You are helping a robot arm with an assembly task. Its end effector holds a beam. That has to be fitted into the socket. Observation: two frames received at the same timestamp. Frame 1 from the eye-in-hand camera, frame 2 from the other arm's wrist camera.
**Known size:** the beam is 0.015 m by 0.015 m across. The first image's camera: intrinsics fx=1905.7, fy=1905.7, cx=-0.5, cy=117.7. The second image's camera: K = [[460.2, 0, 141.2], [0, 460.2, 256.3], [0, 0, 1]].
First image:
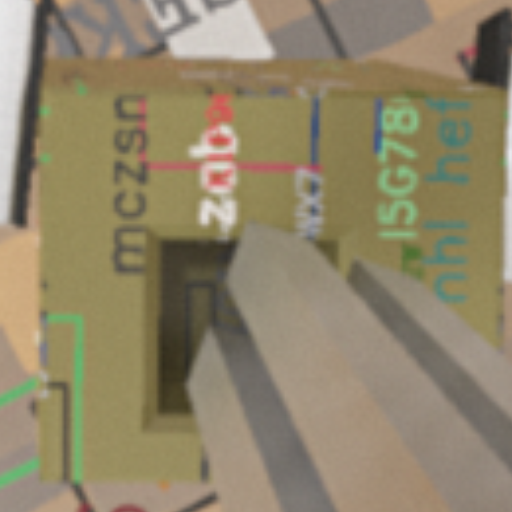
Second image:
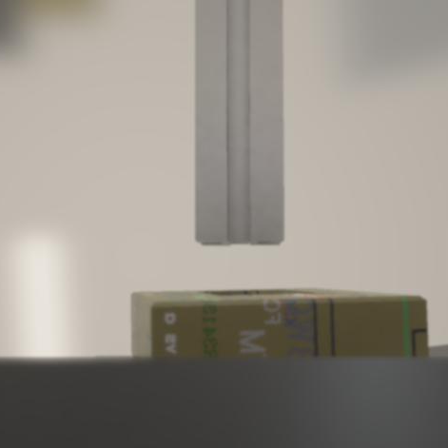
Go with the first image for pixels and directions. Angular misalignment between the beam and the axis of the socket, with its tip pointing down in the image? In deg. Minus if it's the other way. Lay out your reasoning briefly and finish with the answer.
Tip at (301, 332)
30 mm back along its center line: (353, 415)
If it were straight, that would be at (364, 413)
The difference has a component of 1.7 px down in the image
At about 14.4 px/mm, that's 1.7 / 14.4 = 0.1 mm
Its back end leans asin(0.1 / 30) = 0° that way
Answer: 0
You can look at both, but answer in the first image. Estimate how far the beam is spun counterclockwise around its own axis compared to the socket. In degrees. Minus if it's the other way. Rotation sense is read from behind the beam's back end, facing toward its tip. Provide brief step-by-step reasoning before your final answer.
Across its tip, its midline runs from (271, 414) to (332, 248)
Matched to the socket, that would run from (299, 419) to (303, 243)
So it's rolled about 19° clockwise
Answer: -19
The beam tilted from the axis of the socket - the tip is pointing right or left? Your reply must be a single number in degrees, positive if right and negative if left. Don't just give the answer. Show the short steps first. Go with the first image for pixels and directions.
Tip at (301, 332)
30 mm back along its center line: (353, 415)
If it were straight, that would be at (364, 413)
The difference has a component of 10.1 px left
At about 14.65 px/mm, that's 10.1 / 14.65 = 0.7 mm
Its back end leans asin(0.7 / 30) = 1° that way, so its tip points right
Answer: 1
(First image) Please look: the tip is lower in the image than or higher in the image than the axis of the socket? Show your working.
Tip at (301, 332), socket at (249, 330)
Gap along the axis ≈ 9.3 mm
Pushed straight in, it lands at (286, 312)
Its miss has a component of 18.0 px up in the image
Scale that way ≈ 11.11 px/mm
Offset = 18.0 / 11.11 = 1.6 mm
Answer: Higher
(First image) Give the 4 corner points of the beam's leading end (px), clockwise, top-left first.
(248, 218), (417, 278), (354, 444), (187, 384)
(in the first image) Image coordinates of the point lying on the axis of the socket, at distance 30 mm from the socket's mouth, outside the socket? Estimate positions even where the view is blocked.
(296, 406)
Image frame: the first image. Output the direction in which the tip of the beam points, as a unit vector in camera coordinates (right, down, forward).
[0.04, -0.08, 1.00]
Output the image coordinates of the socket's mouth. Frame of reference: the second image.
(254, 292)
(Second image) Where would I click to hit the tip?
(239, 243)
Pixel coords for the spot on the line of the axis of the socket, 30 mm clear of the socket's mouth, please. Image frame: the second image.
(250, 136)
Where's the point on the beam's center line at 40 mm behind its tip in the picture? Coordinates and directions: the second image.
(239, 33)
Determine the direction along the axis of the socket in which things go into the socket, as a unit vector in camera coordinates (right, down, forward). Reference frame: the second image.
[0.02, 1.00, -0.03]
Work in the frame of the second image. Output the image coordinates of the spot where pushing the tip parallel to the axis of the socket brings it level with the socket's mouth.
(240, 293)
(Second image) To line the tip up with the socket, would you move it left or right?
Right
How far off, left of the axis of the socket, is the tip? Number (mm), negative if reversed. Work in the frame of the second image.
2.6
